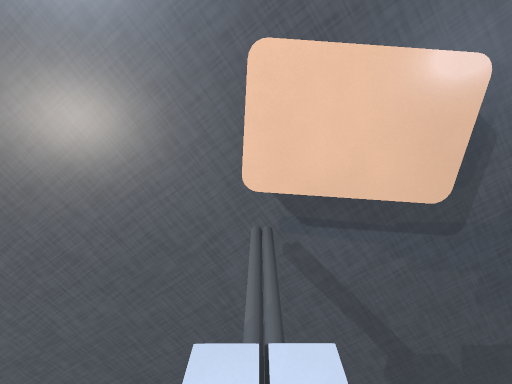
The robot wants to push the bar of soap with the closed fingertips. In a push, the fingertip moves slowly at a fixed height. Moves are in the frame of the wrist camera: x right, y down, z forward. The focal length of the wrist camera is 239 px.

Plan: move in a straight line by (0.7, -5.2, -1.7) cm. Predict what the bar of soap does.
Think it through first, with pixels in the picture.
The push goes from (262, 234) to (278, 127).
In the picture, it goes mostly up.
The center of mass is at (346, 126).
The push's line passes left of the center of mass.
Pushing up, left of the center of mass, turns it clockwise.
Answer: It slides, and turns clockwise by about 25° (seen from above).

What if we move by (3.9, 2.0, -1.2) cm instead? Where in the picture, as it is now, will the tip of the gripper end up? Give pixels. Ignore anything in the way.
(343, 282)

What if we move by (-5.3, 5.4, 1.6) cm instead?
(172, 320)

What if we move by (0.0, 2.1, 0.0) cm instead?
(262, 274)
